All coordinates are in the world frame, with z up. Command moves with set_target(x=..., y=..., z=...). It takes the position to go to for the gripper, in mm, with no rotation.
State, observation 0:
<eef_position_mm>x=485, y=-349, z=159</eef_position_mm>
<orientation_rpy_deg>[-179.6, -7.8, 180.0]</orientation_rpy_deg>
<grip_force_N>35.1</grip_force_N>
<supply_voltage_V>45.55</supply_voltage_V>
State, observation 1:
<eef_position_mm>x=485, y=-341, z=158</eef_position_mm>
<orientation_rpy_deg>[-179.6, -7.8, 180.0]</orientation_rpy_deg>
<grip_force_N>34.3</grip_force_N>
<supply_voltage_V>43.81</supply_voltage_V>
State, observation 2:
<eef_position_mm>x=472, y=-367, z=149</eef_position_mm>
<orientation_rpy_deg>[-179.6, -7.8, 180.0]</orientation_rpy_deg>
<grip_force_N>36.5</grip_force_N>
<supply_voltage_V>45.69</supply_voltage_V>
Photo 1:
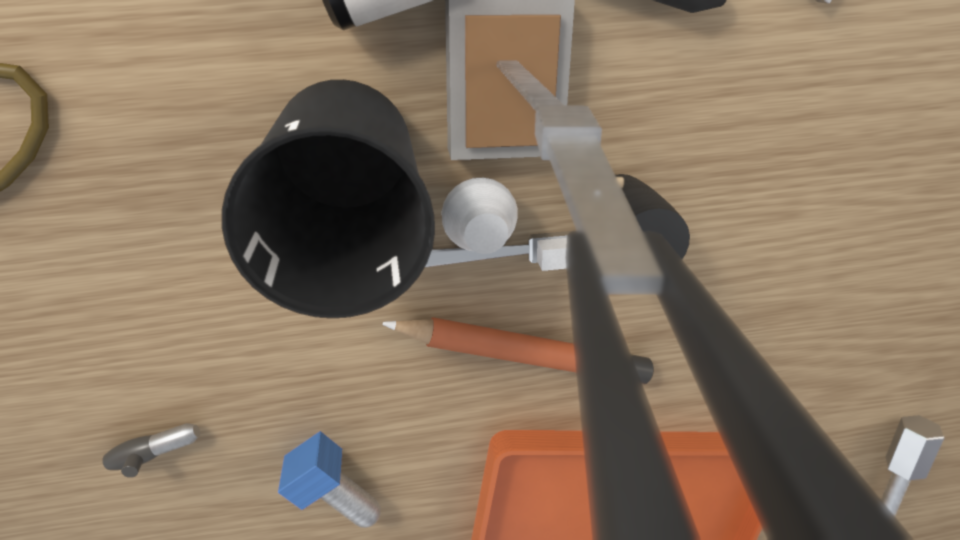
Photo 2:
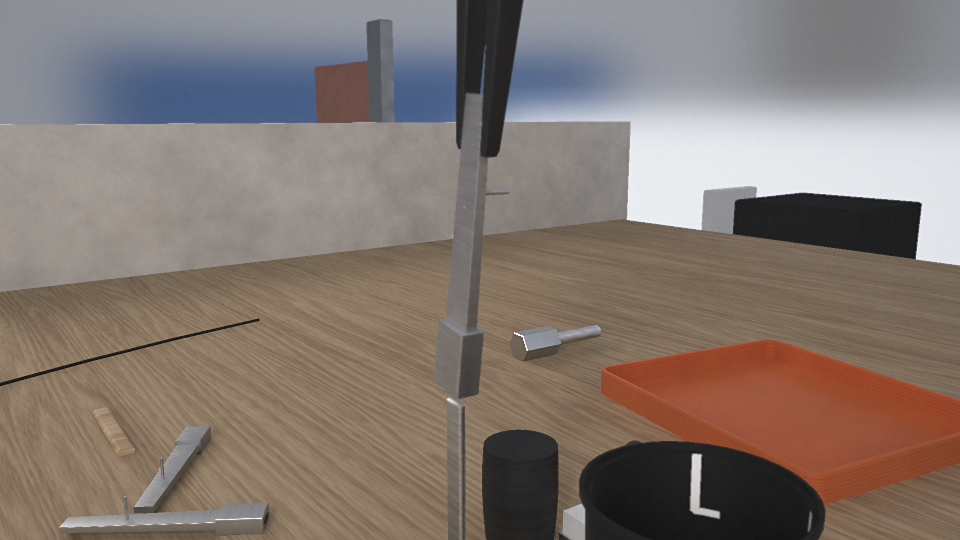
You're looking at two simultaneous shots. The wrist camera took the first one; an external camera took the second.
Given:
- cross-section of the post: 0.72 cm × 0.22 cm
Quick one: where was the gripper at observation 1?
x=485, y=-341, z=158

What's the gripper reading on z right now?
149

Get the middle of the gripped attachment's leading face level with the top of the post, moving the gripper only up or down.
set_target(x=472, y=-367, z=146)
